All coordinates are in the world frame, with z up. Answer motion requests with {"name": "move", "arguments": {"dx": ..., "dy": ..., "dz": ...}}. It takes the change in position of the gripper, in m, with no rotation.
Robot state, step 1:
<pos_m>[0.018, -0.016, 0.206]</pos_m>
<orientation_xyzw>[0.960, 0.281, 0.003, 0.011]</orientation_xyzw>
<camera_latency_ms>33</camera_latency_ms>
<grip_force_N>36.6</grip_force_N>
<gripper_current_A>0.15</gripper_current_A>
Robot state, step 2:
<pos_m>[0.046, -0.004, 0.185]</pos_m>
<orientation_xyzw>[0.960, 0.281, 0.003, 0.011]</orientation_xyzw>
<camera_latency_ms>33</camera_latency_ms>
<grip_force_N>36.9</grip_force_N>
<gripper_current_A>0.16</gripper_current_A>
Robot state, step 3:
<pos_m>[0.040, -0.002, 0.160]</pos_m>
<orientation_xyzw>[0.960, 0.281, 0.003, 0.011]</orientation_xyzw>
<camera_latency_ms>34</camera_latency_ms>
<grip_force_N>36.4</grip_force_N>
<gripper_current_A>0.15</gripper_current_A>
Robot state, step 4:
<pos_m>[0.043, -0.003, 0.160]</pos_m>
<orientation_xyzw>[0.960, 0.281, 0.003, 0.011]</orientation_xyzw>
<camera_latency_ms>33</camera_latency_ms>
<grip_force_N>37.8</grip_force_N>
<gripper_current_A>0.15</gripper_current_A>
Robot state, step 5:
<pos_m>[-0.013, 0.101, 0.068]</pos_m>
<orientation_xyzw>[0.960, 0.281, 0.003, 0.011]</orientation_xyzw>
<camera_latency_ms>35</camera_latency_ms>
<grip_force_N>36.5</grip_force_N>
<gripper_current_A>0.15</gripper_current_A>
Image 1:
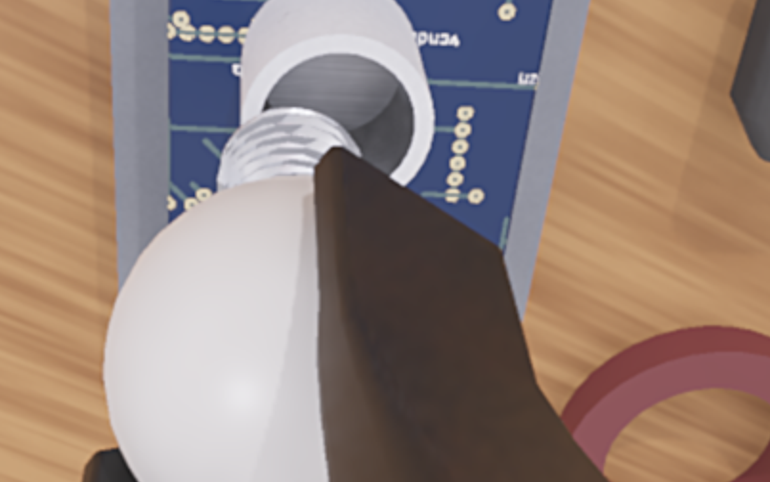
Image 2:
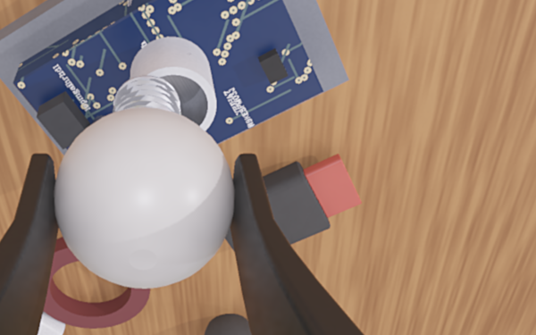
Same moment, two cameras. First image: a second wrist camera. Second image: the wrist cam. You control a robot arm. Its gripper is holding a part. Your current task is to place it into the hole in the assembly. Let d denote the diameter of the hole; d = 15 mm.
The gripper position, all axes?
[-0.013, 0.101, 0.068]
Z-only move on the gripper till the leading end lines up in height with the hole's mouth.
{"name": "move", "arguments": {"dx": 0.000, "dy": 0.000, "dz": -0.002}}
